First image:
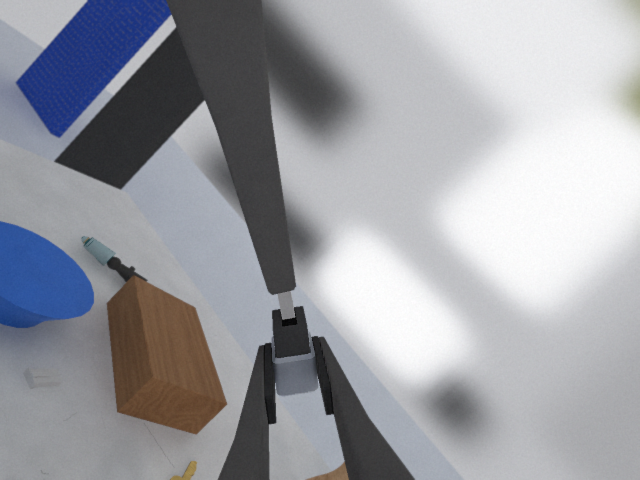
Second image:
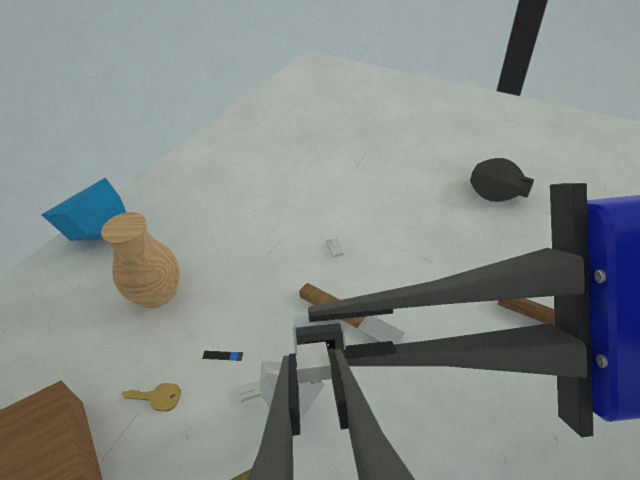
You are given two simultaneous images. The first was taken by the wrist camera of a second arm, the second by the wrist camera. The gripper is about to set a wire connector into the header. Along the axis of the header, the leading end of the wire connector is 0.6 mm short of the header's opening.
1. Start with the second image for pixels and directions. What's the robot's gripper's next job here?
Swing the wire connector's back end 3° towards the camera, pivoting on its tip. Shift the wire connector 4 mm right. Then push it straight in.
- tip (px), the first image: (288, 312)
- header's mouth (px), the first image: (288, 318)
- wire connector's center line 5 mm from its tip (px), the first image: (285, 299)
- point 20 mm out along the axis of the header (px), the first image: (282, 263)
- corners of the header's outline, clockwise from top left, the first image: (280, 312), (295, 310), (297, 324), (282, 326)
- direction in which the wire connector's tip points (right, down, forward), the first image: [0.15, 0.95, 0.29]
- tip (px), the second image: (311, 348)
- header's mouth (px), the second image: (320, 347)
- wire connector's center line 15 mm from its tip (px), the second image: (314, 365)
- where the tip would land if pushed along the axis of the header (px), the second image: (311, 348)
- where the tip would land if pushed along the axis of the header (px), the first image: (288, 313)
